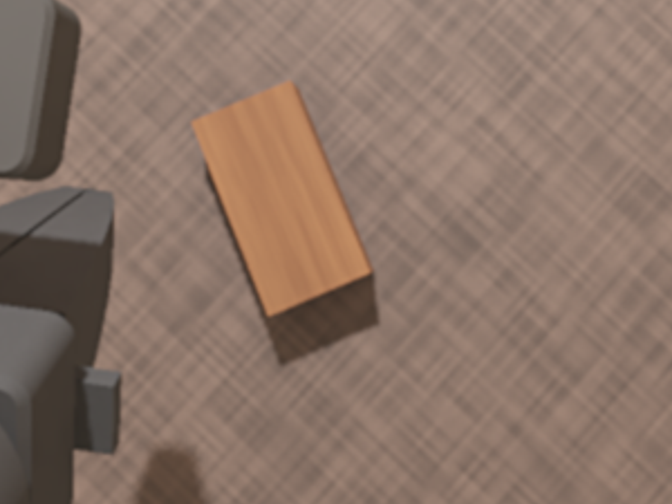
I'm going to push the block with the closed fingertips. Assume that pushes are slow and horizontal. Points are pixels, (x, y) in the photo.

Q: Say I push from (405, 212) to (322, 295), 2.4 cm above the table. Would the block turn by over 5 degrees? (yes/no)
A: yes
